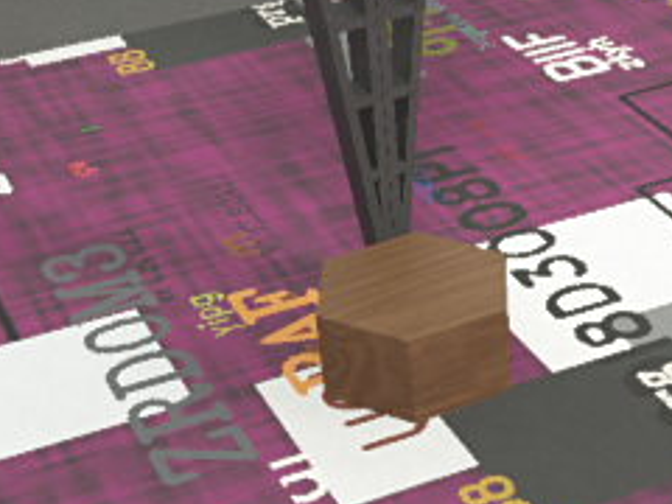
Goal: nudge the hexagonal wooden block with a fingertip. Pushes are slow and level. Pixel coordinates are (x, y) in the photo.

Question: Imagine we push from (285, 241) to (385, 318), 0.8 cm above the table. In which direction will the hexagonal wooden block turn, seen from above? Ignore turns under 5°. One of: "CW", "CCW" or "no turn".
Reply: no turn
